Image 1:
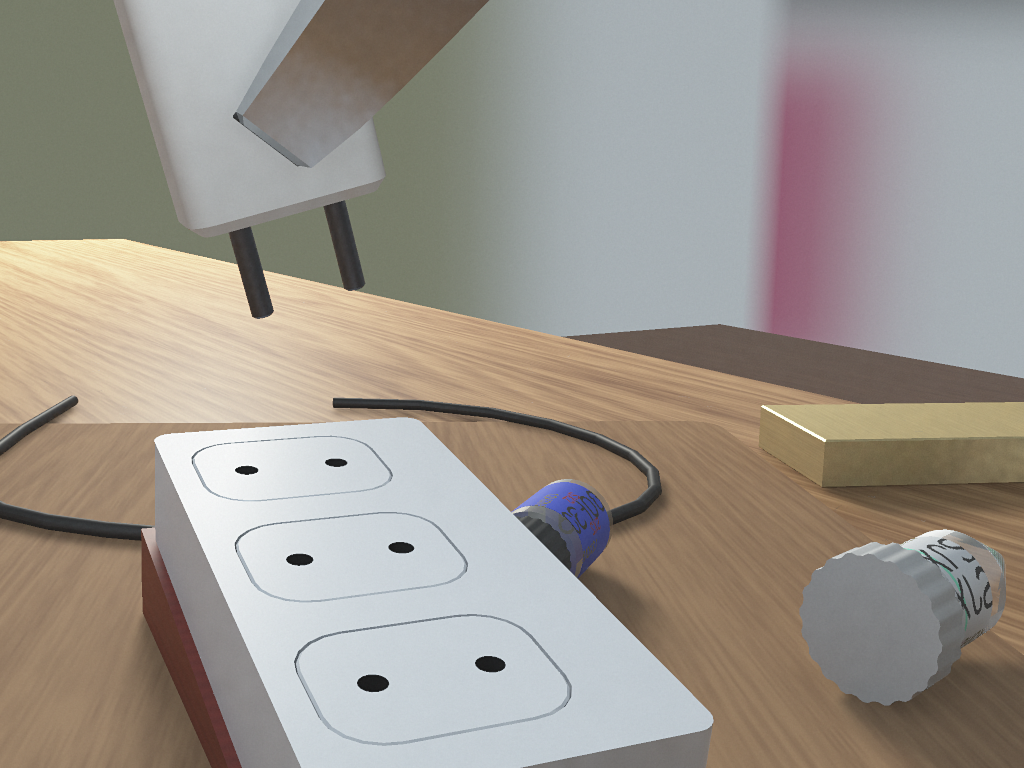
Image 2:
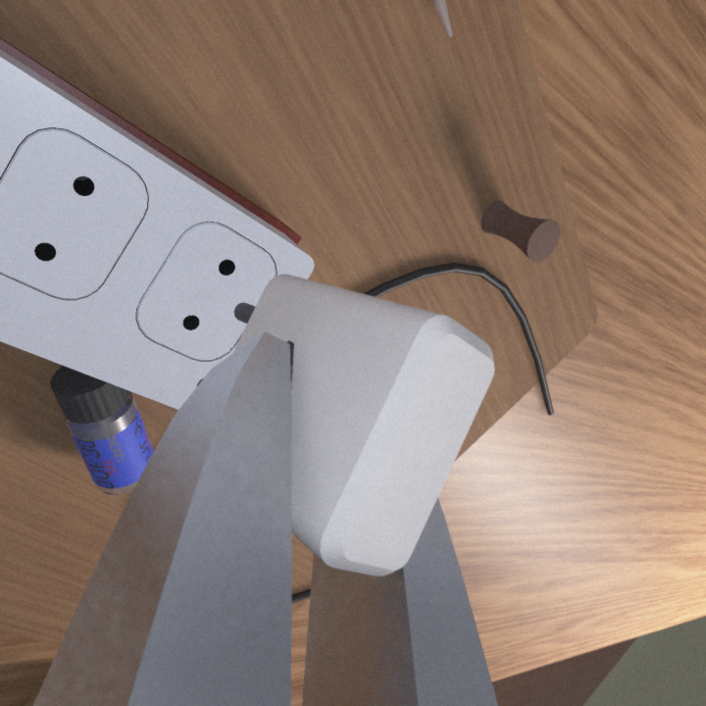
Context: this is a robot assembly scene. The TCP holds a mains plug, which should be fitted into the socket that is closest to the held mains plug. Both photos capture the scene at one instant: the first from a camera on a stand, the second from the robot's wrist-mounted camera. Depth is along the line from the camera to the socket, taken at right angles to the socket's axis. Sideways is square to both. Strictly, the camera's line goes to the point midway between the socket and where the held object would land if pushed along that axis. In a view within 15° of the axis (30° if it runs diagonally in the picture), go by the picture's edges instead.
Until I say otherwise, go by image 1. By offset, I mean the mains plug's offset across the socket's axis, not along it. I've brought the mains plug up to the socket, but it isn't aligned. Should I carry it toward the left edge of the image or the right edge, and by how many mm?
The left edge, 2.4 mm

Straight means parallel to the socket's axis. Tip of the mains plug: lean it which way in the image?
Left

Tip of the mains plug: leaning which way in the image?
Right

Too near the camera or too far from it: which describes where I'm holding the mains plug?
Too near the camera.
